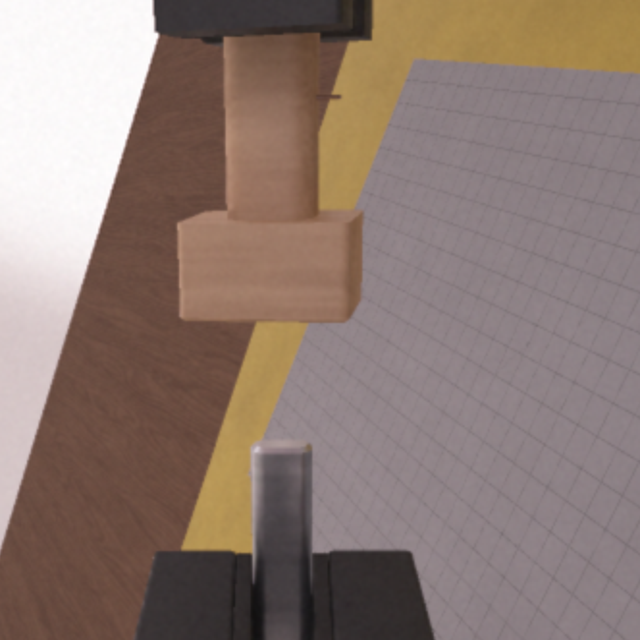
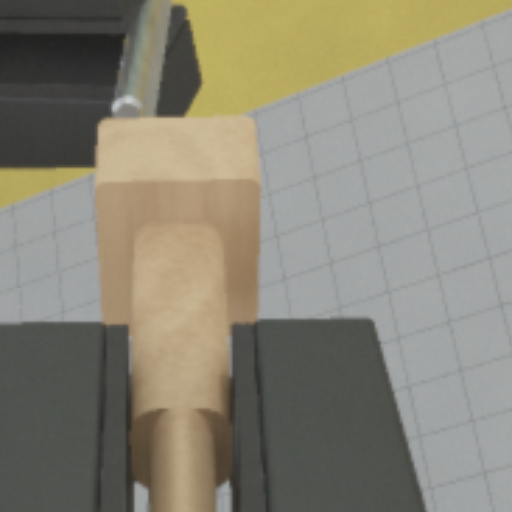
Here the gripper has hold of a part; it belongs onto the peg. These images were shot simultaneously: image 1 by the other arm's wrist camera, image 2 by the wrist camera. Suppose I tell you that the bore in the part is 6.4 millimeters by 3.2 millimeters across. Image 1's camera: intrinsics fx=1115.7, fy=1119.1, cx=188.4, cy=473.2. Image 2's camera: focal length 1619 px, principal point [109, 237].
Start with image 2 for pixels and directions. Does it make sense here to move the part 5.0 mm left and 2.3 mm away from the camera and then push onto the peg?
No. Tilt the part's rear end 5° left, pivoting on its leading end. Roll it 9° counterclockwise, as seen from its rear end. Then make that move, and guide it straight on.
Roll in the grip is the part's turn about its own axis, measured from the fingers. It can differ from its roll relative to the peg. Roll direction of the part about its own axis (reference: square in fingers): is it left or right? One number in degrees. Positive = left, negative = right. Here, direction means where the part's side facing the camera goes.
0
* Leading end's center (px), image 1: [273, 310]
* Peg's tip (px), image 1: [281, 443]
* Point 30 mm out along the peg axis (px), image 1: [279, 129]
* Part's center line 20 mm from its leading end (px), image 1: [272, 98]
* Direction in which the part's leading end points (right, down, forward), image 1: [0.03, 0.95, 0.31]
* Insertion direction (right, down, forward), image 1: [0.04, 0.92, 0.39]
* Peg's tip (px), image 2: [131, 126]
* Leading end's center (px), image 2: [177, 194]
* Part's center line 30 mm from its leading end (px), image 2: [181, 443]
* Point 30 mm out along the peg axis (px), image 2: [93, 345]
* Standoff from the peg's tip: 12.1 mm
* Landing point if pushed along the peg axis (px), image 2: [187, 114]
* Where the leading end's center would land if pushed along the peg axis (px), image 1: [274, 424]
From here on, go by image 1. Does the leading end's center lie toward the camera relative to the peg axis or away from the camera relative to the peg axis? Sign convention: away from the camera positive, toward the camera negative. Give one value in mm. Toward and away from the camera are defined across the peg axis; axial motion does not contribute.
5.5
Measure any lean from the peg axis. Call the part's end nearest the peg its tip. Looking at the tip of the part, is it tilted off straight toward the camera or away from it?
Toward
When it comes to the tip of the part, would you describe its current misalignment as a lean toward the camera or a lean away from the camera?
Toward
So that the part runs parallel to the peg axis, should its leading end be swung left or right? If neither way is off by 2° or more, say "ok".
ok
